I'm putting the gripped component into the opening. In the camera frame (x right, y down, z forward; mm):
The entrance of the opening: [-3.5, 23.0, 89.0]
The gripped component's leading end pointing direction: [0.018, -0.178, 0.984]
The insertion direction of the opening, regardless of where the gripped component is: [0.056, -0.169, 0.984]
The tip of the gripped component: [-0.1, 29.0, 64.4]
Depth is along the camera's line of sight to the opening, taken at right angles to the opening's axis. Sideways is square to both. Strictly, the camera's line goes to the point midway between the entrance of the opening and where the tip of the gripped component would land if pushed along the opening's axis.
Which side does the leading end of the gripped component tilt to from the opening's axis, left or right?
Left
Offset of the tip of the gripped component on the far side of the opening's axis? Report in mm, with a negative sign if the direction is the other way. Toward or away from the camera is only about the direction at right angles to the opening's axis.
0.9
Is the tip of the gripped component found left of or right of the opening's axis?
Right
